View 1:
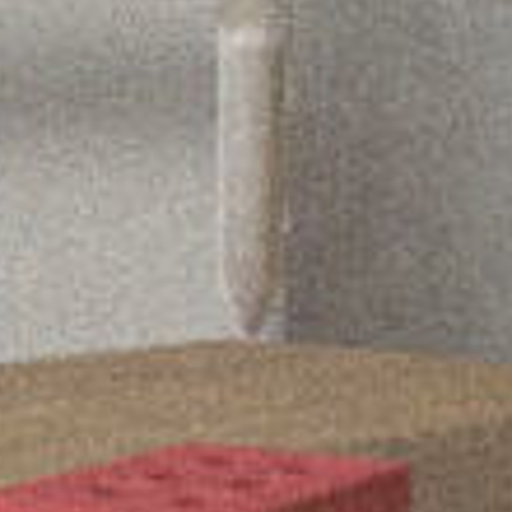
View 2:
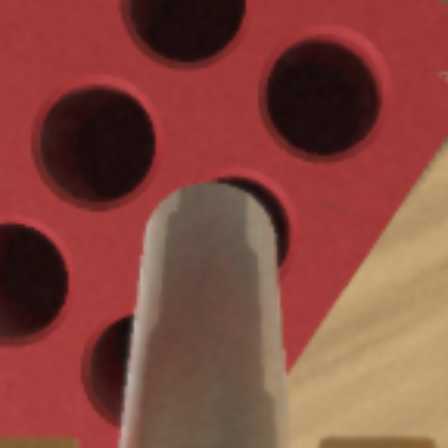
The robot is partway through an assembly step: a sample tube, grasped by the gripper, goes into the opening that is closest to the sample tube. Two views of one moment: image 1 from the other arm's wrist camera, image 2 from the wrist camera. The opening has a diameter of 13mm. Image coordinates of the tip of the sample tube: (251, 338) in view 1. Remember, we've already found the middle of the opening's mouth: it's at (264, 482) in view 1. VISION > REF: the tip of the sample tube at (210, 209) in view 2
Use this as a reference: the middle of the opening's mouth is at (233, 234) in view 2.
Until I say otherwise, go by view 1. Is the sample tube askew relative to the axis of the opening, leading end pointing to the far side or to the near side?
Far side
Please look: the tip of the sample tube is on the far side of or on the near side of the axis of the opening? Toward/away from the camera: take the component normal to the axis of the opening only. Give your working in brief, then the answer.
Leading end at (251, 338), opening at (264, 482)
Gap along the axis ≈ 26.2 mm
Pushed straight in, it lands at (252, 479)
Its miss has a component of 2.9 px to the far side
Scale that way ≈ 1.0 px/mm
Offset = 2.9 / 1.0 = 2.9 mm
So: Far side
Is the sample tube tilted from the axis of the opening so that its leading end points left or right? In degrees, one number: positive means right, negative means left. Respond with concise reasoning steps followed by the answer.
Leading end at (251, 338)
50 mm back along its center line: (254, 70)
If it were straight, that would be at (248, 64)
The difference has a component of 5.6 px right
At about 5.79 px/mm, that's 5.6 / 5.79 = 1.0 mm
Its tail end leans asin(1.0 / 50) = 1° that way, so its leading end points left
So: -1
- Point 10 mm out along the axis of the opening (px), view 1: (263, 428)
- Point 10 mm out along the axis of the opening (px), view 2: (232, 236)
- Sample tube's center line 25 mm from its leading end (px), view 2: (208, 302)
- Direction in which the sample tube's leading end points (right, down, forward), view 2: [0.01, -0.50, 0.87]
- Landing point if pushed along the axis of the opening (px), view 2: (215, 207)
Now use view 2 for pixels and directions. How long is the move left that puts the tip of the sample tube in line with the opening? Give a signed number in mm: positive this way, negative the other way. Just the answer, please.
-2.1
